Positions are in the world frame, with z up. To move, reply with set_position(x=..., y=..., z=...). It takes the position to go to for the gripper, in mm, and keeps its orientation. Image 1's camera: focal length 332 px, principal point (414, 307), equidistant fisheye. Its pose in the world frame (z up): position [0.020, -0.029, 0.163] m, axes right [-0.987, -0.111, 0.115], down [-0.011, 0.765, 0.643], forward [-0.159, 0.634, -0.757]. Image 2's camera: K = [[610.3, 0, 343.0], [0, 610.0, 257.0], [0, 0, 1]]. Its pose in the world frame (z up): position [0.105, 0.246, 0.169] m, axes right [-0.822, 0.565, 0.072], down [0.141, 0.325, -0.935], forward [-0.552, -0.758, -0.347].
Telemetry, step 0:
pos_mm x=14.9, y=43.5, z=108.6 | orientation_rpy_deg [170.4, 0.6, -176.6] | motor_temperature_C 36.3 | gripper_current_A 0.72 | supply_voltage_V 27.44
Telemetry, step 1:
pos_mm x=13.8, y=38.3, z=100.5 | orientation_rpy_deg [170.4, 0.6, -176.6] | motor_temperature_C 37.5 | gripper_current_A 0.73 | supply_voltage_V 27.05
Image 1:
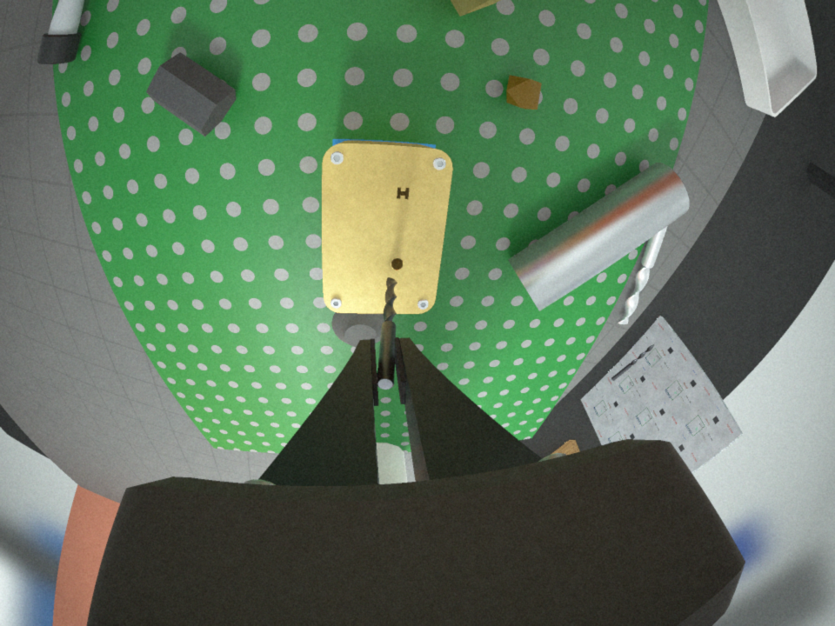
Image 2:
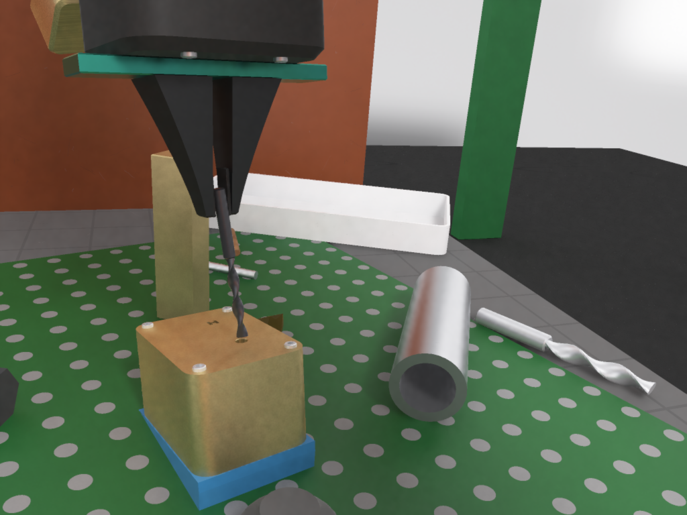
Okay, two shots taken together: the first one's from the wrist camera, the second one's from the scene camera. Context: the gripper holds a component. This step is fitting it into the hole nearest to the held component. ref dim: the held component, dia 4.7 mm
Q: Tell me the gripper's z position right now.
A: 100.5 mm
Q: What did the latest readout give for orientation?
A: [170.4, 0.6, -176.6]
